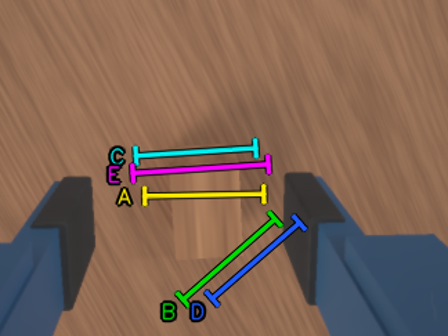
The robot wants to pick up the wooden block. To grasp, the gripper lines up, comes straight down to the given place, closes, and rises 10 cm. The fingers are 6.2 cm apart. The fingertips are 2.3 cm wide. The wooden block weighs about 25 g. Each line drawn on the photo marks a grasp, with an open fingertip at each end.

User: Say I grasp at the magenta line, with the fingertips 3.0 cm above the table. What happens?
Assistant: The fingers miss it, and close on air.
